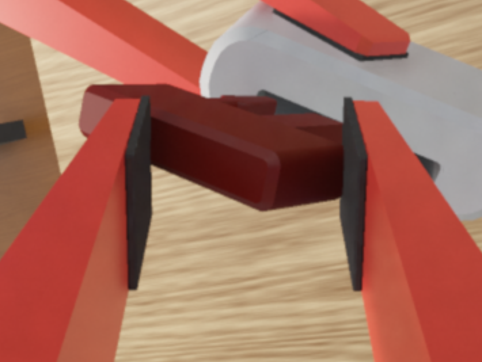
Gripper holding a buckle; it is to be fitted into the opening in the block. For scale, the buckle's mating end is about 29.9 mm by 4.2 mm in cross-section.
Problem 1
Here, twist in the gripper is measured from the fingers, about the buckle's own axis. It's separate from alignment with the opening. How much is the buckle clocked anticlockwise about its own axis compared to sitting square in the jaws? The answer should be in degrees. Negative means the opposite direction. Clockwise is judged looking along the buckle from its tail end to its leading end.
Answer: -13
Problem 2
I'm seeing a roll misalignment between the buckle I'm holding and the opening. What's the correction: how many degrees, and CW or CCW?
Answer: 13° CW
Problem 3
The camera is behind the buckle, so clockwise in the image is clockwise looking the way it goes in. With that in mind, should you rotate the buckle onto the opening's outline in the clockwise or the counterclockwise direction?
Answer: Rotate it in the clockwise direction.
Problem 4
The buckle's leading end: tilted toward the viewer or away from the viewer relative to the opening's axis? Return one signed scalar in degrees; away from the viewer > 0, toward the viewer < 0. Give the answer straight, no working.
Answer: +1
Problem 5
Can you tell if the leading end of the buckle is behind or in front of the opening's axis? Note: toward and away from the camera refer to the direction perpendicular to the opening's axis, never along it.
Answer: in front
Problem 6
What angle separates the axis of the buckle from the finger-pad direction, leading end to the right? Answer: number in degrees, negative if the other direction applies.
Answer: +40
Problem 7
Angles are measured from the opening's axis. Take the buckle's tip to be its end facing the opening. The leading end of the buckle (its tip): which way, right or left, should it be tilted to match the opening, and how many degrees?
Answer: Left, 31°
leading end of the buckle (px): (329,132)
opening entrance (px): (344,139)
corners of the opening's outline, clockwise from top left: (259,87), (442,164), (430,191), (248,115)
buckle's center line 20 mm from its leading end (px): (240,138)
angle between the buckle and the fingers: 44°
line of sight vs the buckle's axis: 36°
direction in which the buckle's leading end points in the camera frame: [0.63, 0.03, 0.78]
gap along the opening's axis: 9.3 mm
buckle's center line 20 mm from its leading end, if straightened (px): (309,178)
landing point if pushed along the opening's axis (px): (336,114)
